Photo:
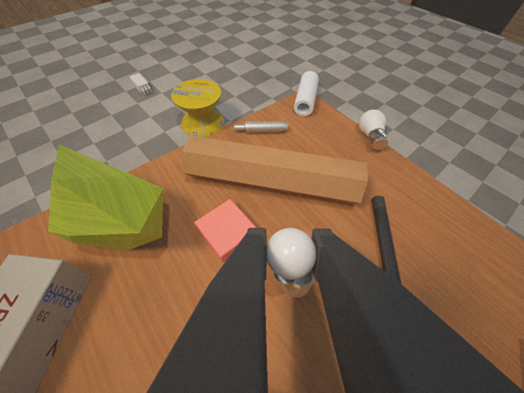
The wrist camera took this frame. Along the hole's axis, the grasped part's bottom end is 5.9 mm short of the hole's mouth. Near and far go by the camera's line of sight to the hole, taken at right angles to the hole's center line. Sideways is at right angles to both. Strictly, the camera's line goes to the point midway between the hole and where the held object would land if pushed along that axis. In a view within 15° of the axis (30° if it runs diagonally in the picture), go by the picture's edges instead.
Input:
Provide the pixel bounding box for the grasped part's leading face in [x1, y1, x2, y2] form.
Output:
[273, 260, 296, 284]

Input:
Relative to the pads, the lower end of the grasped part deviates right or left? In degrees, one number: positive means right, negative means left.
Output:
-0.3

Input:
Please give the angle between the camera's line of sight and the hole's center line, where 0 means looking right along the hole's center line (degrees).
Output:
19.2°

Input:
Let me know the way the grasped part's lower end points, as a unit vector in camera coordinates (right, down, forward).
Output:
[-0.02, 0.57, 0.82]

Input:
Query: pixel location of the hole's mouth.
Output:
(300, 272)

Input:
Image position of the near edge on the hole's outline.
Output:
(296, 284)

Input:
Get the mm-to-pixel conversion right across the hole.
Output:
1.8

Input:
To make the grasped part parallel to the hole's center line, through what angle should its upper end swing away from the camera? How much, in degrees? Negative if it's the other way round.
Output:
-0.1

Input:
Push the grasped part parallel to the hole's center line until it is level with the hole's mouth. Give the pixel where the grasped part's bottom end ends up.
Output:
(284, 275)

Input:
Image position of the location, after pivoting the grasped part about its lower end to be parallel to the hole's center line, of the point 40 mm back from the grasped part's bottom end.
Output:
(293, 243)

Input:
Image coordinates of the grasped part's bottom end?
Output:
(284, 272)

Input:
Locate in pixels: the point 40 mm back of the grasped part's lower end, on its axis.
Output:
(293, 243)

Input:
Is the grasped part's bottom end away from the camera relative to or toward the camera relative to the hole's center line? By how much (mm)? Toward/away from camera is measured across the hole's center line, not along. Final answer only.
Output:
toward, 5.8 mm

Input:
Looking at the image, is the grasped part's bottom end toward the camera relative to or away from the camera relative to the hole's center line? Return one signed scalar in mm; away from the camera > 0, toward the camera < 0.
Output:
-5.8
